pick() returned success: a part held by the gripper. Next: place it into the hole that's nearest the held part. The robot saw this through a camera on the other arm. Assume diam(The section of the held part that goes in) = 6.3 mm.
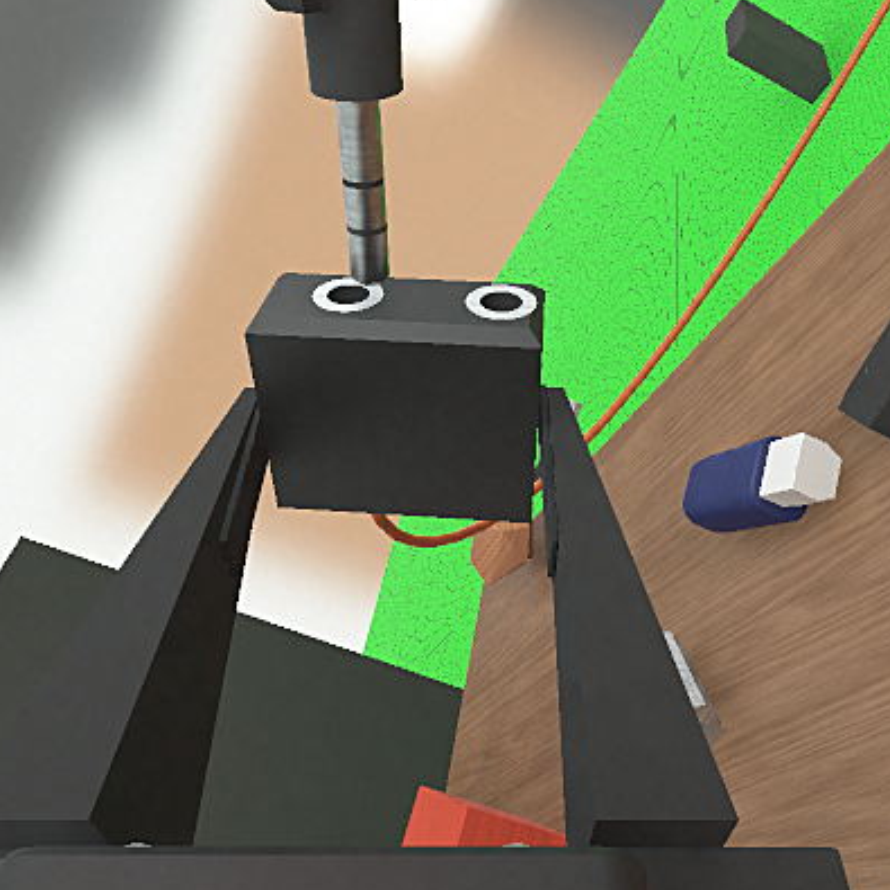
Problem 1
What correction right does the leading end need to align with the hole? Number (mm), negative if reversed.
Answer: -3.9

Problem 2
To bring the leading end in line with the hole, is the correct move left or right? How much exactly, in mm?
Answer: Left, 3.9 mm
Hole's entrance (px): (348, 294)
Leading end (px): (370, 279)
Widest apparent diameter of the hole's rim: 43 px
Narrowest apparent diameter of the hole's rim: 20 px
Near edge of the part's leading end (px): (371, 286)
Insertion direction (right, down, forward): [-0.01, 0.79, 0.61]
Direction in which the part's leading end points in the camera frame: [-0.02, 0.80, 0.60]
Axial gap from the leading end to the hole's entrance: 2.1 mm
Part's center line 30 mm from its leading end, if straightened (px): (355, 89)
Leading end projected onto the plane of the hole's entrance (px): (371, 291)
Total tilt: 1°
